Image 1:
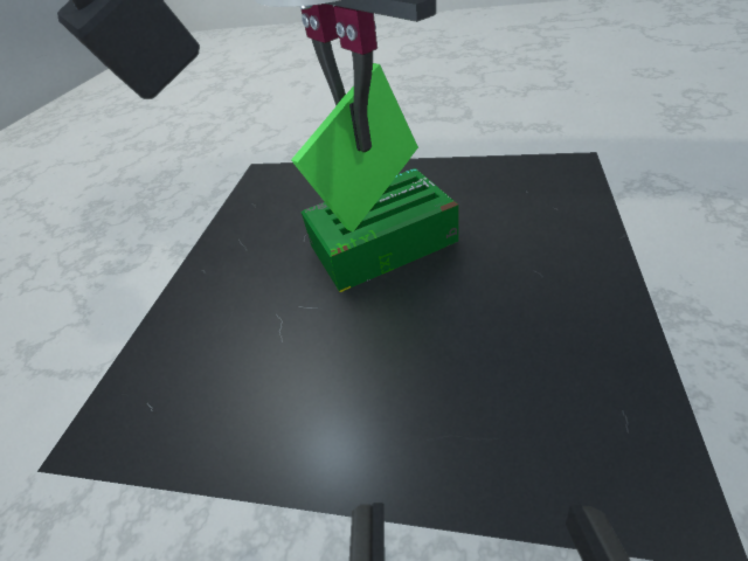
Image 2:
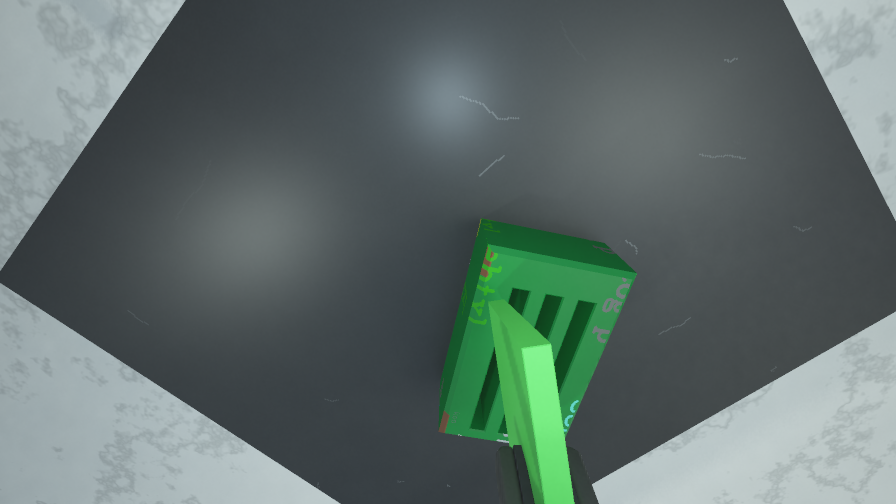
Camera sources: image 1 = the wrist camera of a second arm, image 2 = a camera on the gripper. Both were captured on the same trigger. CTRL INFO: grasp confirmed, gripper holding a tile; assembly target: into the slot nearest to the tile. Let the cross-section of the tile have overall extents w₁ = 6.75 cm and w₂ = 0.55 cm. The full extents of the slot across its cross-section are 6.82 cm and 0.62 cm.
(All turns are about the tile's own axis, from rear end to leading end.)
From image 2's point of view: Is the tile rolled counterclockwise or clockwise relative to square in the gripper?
Counterclockwise

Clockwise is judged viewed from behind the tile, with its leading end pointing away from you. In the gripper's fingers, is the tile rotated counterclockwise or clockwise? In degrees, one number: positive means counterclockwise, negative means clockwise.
9

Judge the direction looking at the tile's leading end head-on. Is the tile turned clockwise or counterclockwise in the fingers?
Clockwise
